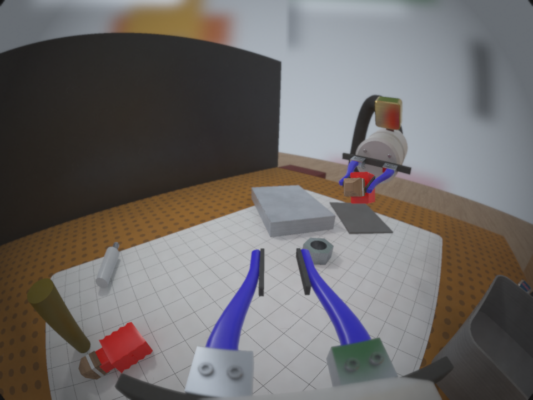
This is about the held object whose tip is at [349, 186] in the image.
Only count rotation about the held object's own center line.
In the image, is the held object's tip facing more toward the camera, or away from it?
toward

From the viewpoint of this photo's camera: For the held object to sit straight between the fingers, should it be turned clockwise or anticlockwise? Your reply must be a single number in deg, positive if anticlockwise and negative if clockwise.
-15
